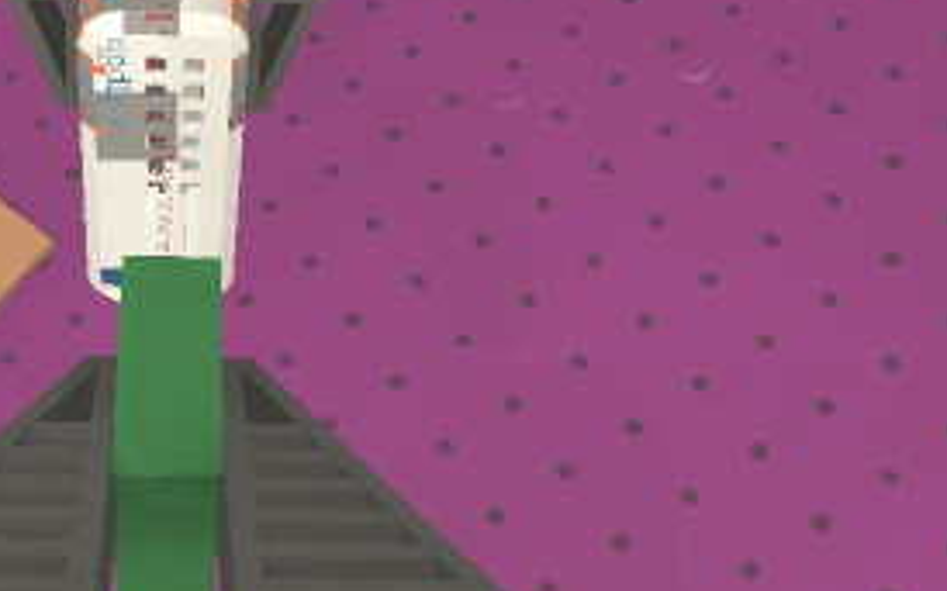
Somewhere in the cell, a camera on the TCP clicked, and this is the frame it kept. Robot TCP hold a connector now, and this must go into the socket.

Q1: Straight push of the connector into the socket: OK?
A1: Yes. It's lined up and straight, so slide it straight in.
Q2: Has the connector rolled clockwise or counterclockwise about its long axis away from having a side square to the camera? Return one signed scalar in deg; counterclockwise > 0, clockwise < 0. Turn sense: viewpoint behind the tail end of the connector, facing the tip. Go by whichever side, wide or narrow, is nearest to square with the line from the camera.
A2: 0
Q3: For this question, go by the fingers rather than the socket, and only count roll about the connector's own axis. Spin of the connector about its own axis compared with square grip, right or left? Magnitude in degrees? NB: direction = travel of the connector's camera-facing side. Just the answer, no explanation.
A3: 0°
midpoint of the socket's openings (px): [173, 130]
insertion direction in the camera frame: [0.00, -0.72, 0.69]
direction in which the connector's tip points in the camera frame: [0.00, -0.72, 0.69]
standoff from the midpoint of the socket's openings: 1.60 cm
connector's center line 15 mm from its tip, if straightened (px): [168, 391]
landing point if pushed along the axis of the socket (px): [173, 130]
